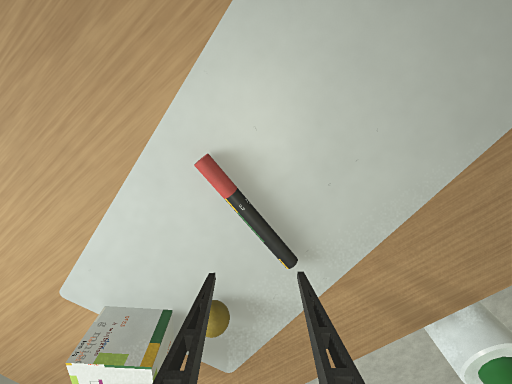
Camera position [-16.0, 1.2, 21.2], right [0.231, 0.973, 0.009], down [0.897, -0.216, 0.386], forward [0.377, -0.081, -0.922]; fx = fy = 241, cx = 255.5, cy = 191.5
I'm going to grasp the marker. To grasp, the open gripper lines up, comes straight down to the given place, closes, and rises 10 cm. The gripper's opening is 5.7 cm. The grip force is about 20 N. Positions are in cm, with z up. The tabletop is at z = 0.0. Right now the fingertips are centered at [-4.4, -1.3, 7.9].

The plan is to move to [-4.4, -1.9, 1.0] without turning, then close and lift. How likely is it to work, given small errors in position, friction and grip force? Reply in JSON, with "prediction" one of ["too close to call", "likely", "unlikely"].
{"prediction": "too close to call"}
